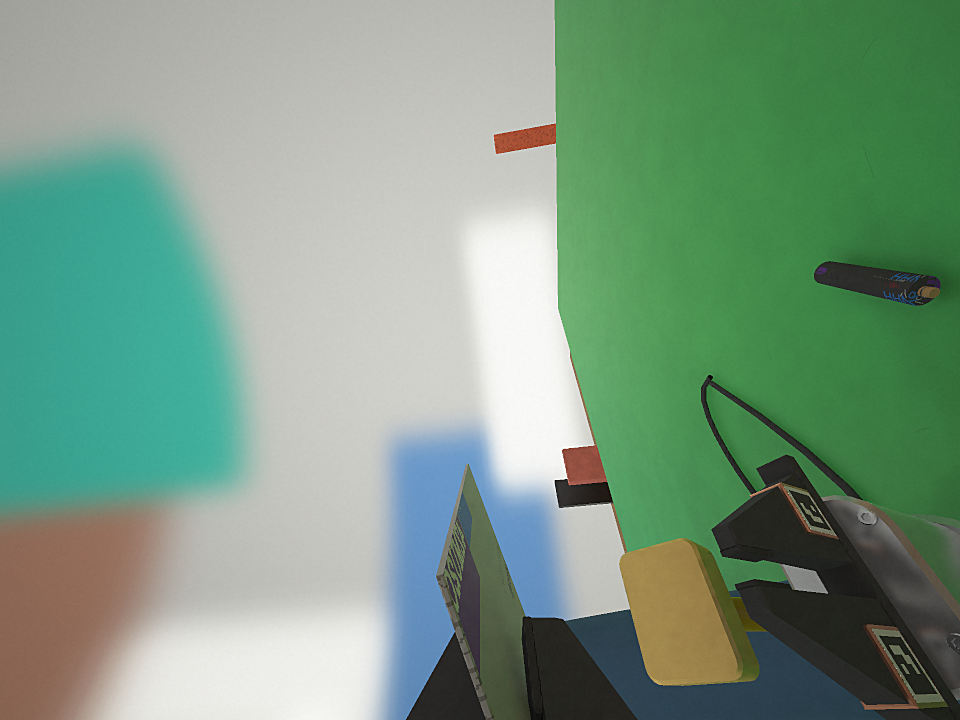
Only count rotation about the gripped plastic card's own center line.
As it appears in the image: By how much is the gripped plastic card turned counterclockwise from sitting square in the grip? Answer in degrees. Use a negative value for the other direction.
21
